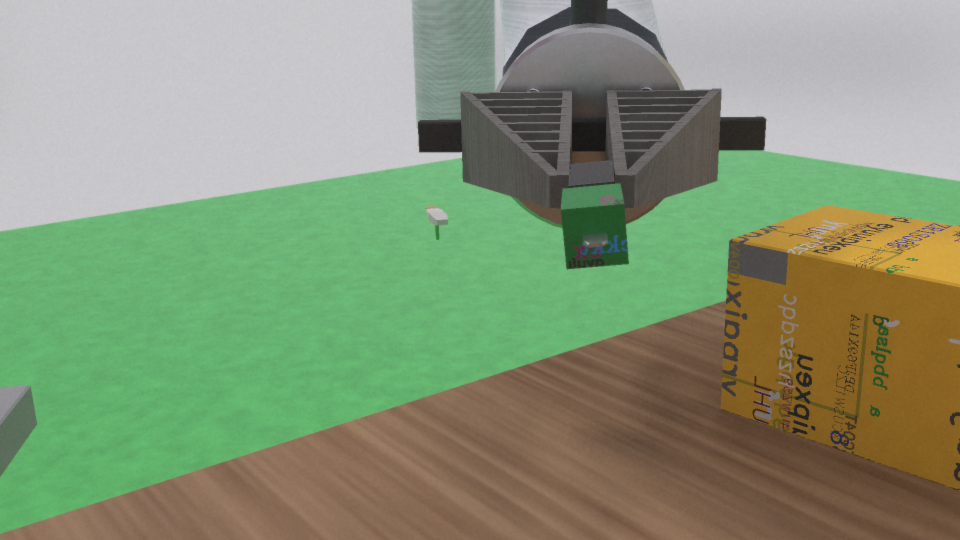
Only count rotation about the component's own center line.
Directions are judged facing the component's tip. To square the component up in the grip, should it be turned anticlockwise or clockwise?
clockwise
